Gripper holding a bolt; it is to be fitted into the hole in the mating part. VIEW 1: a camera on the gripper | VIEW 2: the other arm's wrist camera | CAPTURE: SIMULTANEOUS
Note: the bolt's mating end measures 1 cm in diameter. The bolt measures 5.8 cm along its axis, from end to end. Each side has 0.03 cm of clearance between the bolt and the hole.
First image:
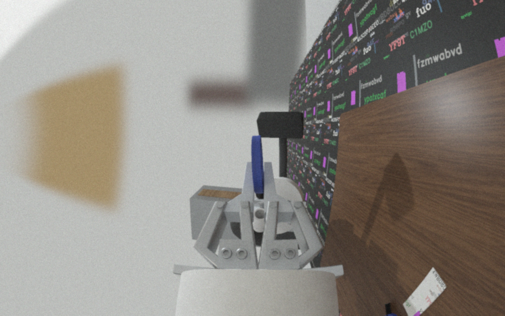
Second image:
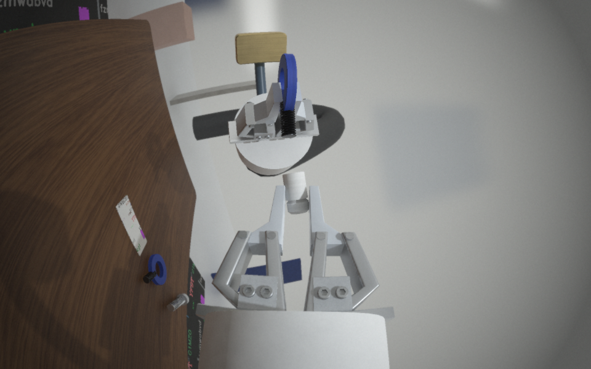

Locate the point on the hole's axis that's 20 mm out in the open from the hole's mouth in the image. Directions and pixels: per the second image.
(288, 142)
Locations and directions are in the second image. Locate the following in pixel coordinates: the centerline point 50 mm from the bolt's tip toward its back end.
(285, 67)
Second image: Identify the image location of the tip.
(288, 136)
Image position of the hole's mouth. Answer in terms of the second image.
(293, 173)
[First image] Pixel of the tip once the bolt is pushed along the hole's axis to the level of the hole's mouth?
(260, 209)
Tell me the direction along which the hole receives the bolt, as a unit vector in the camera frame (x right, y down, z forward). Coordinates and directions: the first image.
[0.00, 0.74, 0.67]
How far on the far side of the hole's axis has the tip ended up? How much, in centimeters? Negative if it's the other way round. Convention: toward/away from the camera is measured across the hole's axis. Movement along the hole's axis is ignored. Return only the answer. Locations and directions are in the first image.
+0.53
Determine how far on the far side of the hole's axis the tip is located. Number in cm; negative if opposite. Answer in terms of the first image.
+0.53
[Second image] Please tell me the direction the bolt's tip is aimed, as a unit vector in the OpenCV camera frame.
[0.06, 1.00, 0.00]
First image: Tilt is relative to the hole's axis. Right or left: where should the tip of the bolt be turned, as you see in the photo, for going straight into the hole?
left
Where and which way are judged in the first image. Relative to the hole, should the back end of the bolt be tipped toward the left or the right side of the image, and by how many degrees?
Toward the right side, 5 degrees
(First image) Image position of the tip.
(261, 194)
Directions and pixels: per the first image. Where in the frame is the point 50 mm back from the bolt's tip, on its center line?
(256, 150)
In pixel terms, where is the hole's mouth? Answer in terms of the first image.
(260, 214)
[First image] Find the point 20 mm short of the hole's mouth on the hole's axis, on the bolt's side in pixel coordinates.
(261, 202)
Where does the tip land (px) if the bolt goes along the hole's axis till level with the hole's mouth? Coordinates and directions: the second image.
(294, 172)
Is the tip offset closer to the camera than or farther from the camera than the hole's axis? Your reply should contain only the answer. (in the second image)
Closer
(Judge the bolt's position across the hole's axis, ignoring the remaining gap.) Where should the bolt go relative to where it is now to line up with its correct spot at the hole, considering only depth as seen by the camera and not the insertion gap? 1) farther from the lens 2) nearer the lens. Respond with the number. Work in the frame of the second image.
1
